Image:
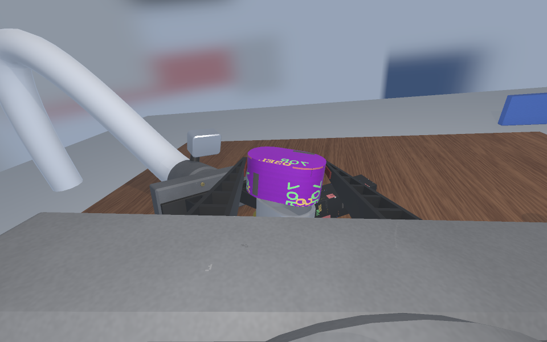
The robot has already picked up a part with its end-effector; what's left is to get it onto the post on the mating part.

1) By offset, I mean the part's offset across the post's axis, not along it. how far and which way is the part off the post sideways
2.3 mm left

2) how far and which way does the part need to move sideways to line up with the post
2.3 mm right

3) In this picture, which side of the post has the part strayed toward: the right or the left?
It has strayed toward the left.

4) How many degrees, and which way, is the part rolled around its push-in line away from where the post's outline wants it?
32° counterclockwise.

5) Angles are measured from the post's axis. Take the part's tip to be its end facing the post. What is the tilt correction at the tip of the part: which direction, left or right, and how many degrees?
Right, 2°

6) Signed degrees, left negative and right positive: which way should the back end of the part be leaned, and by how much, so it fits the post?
-2°

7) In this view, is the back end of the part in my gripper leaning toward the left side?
No

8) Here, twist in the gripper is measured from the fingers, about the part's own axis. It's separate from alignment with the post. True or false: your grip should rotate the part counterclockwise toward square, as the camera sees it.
True

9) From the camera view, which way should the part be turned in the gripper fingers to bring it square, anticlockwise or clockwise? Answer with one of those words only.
anticlockwise

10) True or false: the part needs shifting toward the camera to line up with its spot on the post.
False

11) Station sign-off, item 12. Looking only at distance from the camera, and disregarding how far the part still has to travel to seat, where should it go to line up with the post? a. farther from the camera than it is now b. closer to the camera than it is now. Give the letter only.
a

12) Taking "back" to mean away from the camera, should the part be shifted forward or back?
back
